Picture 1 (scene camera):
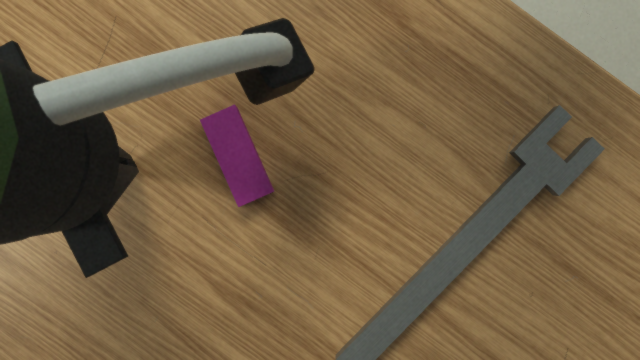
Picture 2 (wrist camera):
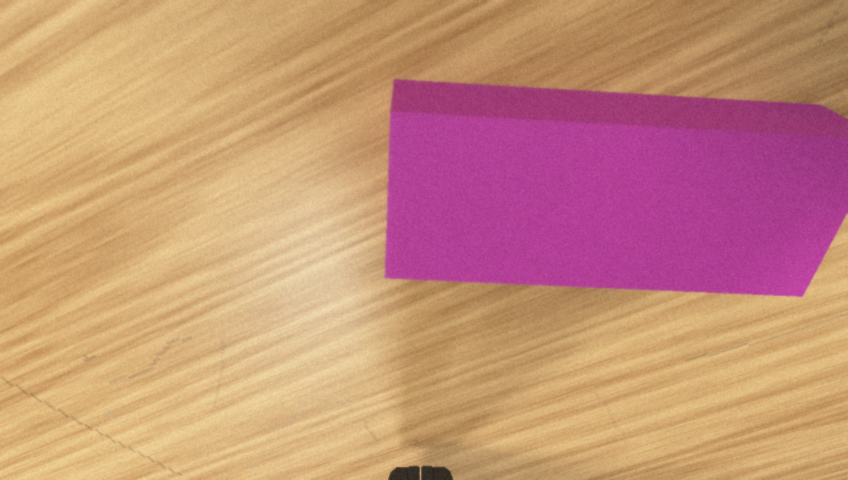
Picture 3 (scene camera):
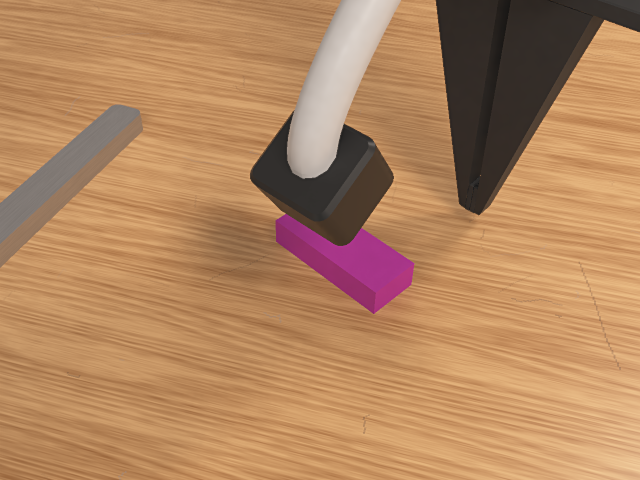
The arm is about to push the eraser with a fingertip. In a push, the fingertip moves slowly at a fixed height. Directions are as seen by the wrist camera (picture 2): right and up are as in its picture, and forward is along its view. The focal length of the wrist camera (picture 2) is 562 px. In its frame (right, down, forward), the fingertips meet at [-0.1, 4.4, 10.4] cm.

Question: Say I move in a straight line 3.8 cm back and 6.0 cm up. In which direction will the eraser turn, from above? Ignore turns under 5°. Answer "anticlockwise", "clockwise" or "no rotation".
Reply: clockwise

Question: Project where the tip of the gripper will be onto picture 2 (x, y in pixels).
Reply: [422, 100]

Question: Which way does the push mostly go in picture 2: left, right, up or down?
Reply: up
